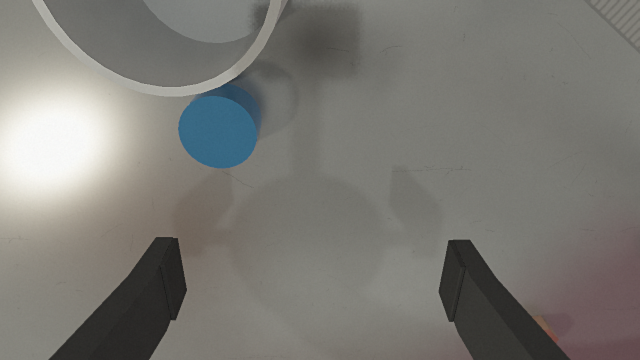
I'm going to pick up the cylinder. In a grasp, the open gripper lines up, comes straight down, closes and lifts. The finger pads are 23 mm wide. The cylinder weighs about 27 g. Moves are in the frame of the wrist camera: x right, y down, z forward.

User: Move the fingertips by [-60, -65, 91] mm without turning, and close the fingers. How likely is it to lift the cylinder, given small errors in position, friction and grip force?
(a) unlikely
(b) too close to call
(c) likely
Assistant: c
